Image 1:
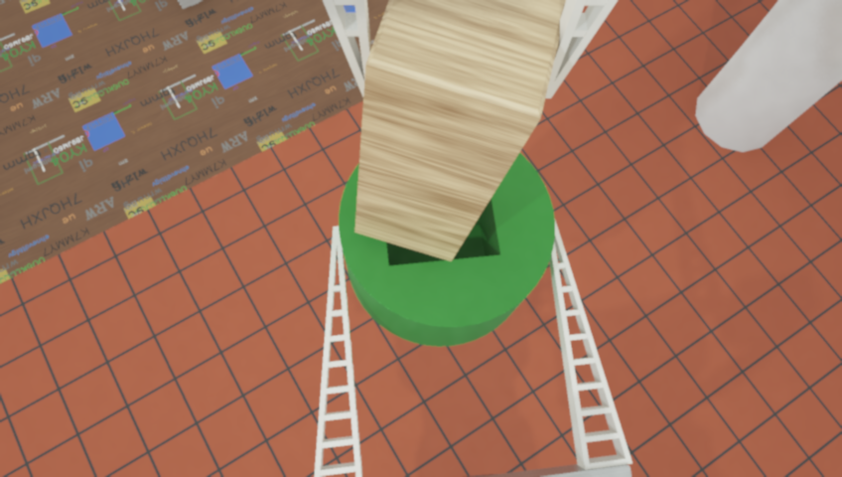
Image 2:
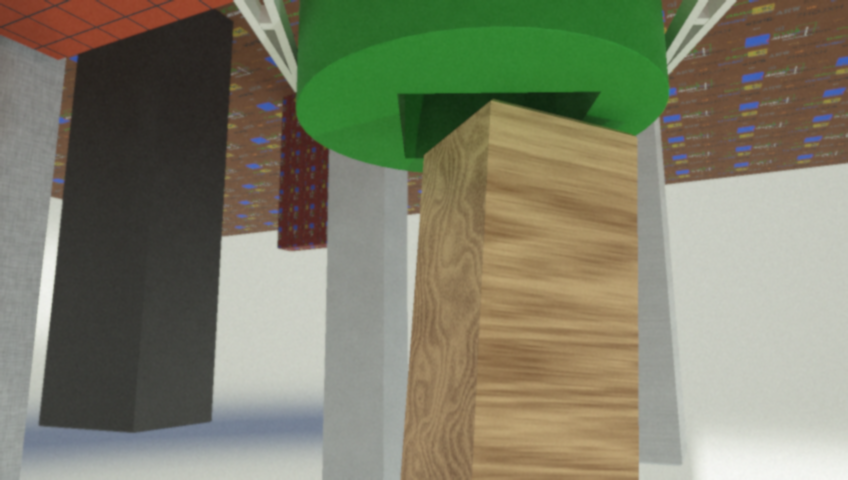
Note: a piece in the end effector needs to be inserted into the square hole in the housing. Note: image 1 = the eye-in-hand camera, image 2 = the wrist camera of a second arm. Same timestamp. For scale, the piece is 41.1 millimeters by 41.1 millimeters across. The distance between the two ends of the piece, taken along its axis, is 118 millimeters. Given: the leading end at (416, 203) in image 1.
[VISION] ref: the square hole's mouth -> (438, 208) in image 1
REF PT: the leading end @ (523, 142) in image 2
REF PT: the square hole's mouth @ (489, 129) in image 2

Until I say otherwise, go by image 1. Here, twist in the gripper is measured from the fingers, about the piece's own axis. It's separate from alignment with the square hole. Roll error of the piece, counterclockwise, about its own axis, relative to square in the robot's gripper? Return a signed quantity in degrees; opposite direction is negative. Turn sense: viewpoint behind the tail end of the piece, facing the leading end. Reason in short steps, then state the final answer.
Across its leading end, its midline runs from (372, 189) to (460, 216)
Square in the fingers, that would run from (370, 201) to (461, 205)
So it's rolled about 16° clockwise
Answer: -16

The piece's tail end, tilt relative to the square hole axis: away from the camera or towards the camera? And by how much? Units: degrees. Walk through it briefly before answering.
If it were straight, the piece would be seen about 23° from end-on
It's seen about 23° from end-on
Its tail end leans 23 - 23 = 0°
Answer: 0°

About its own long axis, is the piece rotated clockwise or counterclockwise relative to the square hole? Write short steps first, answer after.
Across its leading end, its midline runs from (372, 189) to (460, 216)
Matched to the square hole, that would run from (370, 206) to (461, 200)
So it's rolled about 22° clockwise
Answer: clockwise

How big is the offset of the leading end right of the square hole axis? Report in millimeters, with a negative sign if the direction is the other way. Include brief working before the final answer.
Leading end at (416, 203), square hole at (438, 208)
Gap along the axis ≈ 3.0 mm
Pushed straight in, it lands at (416, 206)
Its miss has a component of 22.2 px left
Scale that way ≈ 2.35 px/mm
Offset = 22.2 / 2.35 = 9.4 mm
Answer: -9.4

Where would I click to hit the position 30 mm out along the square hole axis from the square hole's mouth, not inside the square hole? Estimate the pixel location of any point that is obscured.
(443, 178)

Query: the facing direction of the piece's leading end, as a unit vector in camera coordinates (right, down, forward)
[-0.13, 0.31, 0.94]

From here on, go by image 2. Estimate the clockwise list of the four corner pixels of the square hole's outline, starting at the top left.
(396, 93), (601, 91), (558, 157), (405, 158)

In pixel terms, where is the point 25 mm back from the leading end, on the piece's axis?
(519, 232)

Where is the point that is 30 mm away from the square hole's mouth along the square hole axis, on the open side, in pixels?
(492, 240)

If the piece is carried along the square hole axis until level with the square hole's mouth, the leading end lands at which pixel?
(522, 132)
